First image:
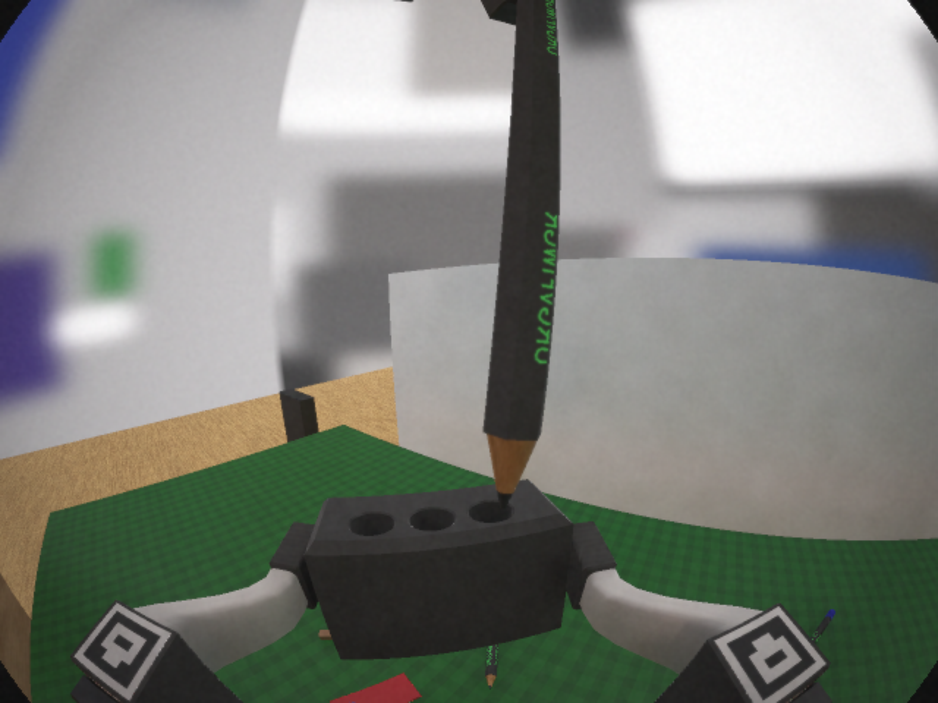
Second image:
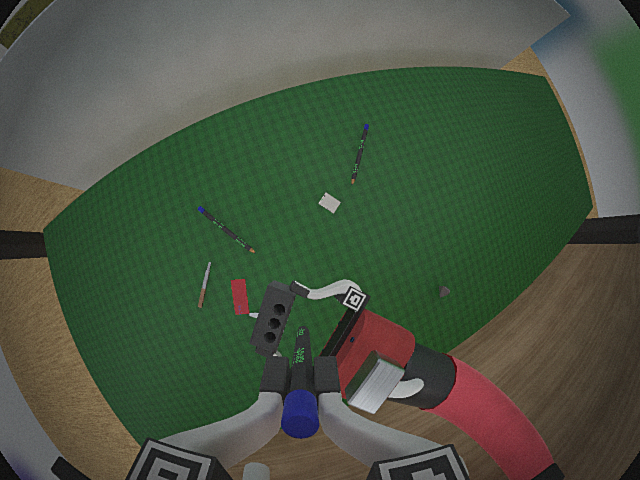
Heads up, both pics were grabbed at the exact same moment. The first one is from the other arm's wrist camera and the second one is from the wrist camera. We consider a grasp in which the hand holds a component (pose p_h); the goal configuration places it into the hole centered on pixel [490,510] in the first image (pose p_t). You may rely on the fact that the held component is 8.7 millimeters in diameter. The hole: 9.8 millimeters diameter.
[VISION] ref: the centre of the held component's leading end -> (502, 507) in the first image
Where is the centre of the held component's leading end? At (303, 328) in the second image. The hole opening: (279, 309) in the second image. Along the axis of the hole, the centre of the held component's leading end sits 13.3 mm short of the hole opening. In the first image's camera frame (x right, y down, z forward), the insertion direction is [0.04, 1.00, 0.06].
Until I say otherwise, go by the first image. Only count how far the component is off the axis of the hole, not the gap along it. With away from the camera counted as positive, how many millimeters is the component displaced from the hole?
-22.7 mm
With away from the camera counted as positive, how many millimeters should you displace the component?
22.7 mm
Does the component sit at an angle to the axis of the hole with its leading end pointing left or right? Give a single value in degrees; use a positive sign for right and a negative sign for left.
-7
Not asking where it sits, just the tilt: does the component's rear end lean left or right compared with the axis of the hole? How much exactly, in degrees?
right, 7°
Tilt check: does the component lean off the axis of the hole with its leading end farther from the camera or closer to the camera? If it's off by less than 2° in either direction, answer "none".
closer
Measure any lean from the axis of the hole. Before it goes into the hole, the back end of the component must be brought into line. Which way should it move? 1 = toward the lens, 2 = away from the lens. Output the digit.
1
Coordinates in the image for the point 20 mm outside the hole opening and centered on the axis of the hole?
(488, 424)
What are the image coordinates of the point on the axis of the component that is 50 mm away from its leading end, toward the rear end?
(534, 170)
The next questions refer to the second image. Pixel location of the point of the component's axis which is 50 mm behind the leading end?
(302, 343)
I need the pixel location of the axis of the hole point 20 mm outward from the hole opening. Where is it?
(275, 316)
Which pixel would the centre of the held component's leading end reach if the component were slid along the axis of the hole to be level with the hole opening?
(303, 323)
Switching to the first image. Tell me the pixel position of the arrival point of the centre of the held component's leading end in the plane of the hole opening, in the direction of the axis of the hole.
(502, 575)
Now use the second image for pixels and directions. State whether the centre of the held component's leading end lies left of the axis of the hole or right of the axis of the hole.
right
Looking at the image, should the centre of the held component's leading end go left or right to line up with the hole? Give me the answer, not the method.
left
